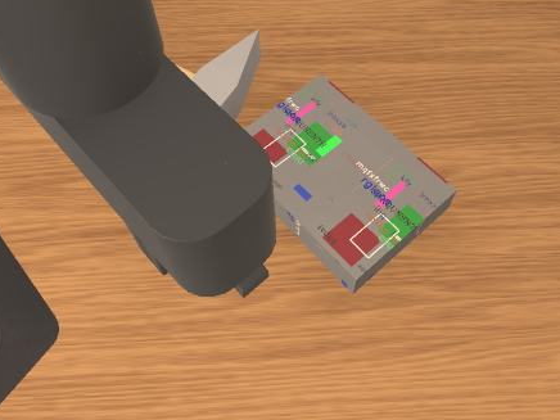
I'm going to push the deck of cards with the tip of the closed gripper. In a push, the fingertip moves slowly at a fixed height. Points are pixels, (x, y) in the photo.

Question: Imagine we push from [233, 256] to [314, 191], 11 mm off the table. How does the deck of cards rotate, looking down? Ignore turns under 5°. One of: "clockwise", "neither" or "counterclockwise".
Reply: neither
